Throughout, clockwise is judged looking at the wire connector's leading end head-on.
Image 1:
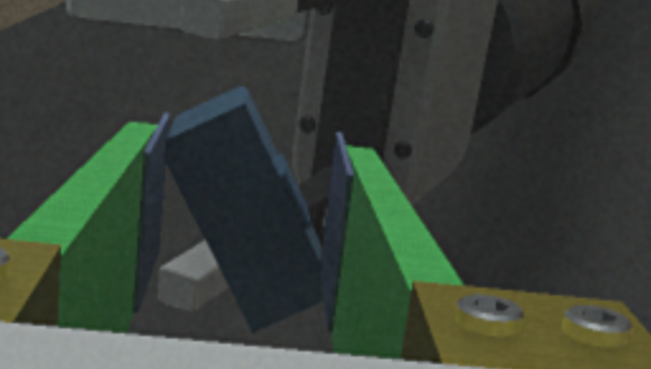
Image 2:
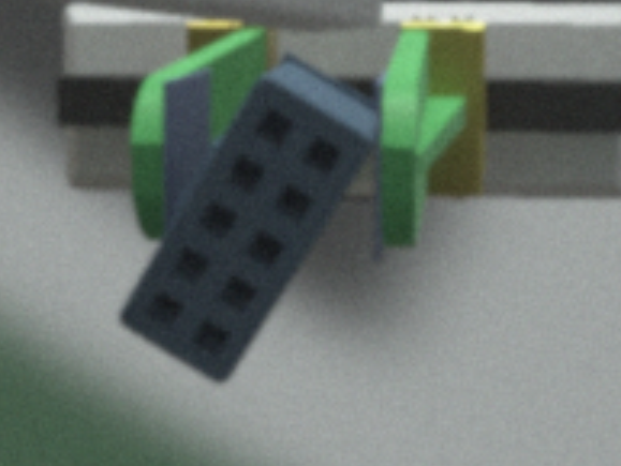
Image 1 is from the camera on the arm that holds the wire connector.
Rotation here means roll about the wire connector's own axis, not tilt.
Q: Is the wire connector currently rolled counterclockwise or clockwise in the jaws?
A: Clockwise
